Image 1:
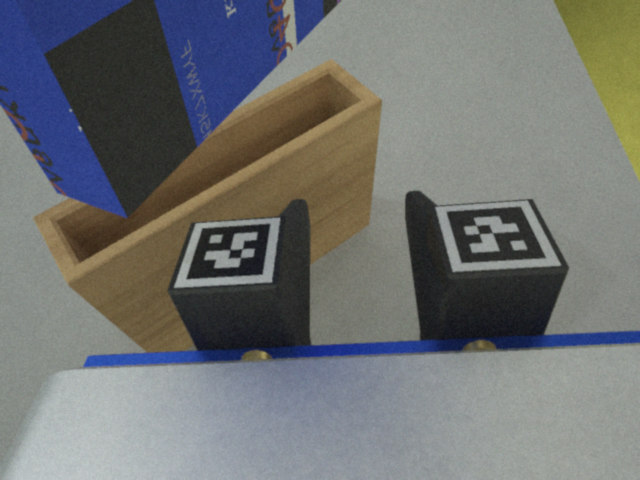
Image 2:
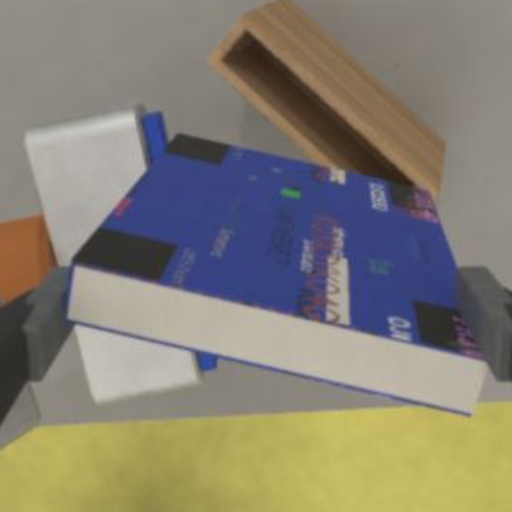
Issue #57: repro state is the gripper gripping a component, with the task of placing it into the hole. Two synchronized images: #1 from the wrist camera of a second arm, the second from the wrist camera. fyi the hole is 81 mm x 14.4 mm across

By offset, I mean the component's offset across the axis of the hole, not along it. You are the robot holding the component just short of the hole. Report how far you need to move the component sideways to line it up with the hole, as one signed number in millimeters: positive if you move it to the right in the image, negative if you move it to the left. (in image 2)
+2 mm
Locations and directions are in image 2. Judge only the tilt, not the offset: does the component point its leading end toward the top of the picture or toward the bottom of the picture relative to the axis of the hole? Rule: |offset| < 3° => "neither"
neither
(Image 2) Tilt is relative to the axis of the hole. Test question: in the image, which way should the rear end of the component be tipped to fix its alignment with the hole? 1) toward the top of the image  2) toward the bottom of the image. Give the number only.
2
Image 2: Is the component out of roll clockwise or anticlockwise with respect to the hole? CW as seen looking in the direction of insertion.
Anticlockwise
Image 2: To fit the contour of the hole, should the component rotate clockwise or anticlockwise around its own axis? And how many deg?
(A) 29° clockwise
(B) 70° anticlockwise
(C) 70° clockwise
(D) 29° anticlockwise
A
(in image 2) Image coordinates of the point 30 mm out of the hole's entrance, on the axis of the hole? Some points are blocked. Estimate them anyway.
[302, 150]
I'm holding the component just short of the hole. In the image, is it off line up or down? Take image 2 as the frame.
down
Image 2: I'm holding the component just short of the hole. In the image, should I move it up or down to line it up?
up
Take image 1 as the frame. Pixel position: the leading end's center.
[236, 72]
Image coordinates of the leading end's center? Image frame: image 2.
[298, 180]
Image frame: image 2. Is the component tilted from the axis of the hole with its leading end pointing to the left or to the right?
Left
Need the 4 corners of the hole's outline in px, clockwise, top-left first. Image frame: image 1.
[54, 218], [328, 70], [361, 97], [77, 261]
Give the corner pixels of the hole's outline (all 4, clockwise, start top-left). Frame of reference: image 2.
[246, 30], [422, 192], [393, 219], [220, 61]
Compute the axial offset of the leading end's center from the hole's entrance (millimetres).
27 mm
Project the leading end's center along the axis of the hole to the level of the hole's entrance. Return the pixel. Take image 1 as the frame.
[257, 165]
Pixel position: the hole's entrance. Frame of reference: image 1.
[219, 153]
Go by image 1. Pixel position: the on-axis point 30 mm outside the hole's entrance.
[185, 49]
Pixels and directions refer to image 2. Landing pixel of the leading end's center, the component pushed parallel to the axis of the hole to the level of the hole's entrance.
[315, 155]
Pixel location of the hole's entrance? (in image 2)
[320, 126]
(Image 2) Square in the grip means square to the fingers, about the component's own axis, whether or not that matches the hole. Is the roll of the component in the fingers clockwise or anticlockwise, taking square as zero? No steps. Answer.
Clockwise
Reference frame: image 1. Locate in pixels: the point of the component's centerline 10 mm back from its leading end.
[226, 19]
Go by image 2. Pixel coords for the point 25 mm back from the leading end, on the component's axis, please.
[294, 206]
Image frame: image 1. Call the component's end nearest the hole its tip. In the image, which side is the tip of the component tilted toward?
Left
